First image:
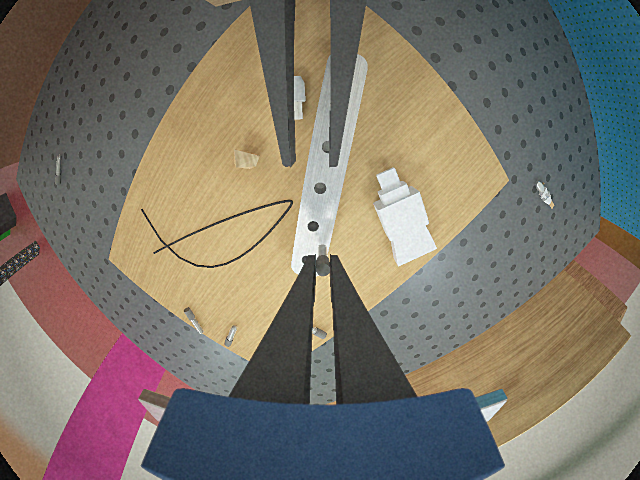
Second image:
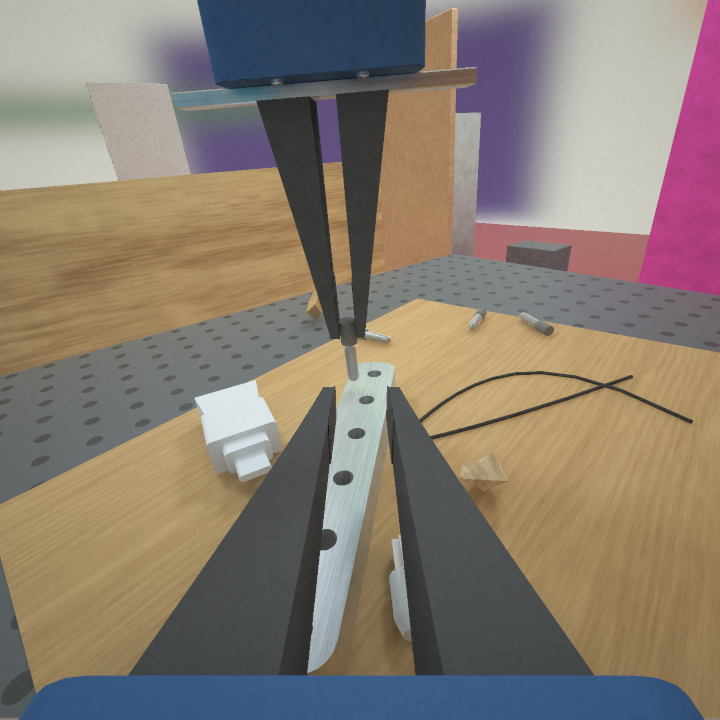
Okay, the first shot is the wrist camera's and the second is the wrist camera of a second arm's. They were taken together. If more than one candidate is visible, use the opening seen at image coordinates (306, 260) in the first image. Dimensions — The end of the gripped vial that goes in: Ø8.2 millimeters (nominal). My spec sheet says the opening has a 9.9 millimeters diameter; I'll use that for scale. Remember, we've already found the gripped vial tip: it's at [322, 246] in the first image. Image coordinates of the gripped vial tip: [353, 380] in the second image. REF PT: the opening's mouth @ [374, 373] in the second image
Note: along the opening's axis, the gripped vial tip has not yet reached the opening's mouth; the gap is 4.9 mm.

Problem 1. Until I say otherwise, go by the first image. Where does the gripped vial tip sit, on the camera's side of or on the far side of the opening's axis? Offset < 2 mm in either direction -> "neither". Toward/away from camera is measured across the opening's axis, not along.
camera's side
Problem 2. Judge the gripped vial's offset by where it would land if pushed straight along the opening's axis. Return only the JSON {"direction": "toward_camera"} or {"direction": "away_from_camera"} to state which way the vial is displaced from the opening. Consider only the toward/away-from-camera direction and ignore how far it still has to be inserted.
{"direction": "toward_camera"}
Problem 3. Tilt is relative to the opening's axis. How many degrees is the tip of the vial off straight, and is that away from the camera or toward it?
6°, away from the camera
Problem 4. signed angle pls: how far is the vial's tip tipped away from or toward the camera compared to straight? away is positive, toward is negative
+6°
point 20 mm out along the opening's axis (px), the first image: [305, 272]
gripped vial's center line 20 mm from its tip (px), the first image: [322, 255]
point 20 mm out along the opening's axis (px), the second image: [372, 348]
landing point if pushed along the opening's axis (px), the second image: [354, 387]
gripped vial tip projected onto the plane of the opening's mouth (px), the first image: [322, 243]
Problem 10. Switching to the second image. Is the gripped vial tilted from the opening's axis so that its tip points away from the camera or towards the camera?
away
